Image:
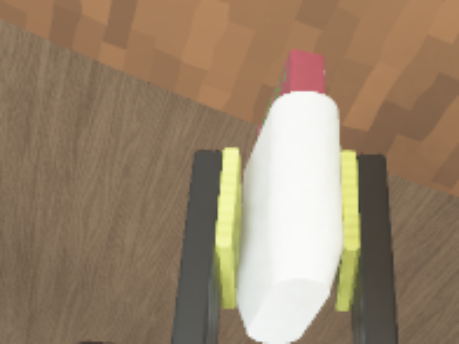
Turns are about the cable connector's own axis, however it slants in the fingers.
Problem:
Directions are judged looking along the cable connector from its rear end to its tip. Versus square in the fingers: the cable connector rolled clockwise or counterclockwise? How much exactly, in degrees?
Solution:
Clockwise, 16 degrees
